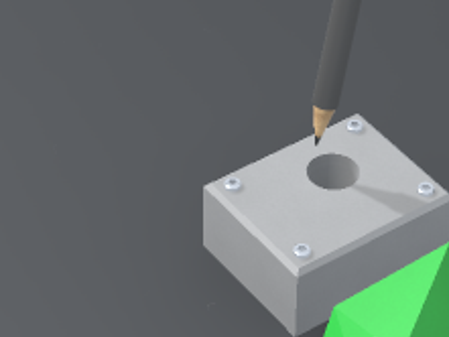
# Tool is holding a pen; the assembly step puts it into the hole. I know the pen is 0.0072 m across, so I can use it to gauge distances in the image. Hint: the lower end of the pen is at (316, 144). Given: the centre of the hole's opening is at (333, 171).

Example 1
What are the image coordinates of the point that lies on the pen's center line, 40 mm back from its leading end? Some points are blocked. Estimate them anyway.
(343, 21)
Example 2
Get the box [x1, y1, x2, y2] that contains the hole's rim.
[306, 153, 360, 189]
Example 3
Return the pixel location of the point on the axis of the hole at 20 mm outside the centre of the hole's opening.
(336, 114)
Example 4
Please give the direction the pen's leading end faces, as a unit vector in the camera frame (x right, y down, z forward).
[-0.15, 0.82, 0.55]
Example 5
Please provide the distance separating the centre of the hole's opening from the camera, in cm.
64.7 cm
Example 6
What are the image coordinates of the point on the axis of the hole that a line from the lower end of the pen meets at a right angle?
(334, 147)
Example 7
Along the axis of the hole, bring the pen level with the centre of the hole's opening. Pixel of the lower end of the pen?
(315, 168)
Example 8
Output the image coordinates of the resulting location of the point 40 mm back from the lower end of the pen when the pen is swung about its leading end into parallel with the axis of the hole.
(321, 27)
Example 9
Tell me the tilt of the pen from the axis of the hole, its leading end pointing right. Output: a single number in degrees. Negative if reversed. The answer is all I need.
-8
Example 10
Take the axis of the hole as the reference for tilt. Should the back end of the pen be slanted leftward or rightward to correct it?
It should be slanted leftward.
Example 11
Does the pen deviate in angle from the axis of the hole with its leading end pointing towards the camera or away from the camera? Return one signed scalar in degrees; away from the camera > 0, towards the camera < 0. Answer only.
-5
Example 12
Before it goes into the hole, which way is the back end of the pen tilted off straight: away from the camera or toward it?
The back end is tilted 5° away from the camera.
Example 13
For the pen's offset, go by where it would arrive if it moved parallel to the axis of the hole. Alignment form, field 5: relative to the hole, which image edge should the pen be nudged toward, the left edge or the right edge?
Right edge
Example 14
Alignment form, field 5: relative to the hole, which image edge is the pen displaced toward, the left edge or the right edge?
Left edge
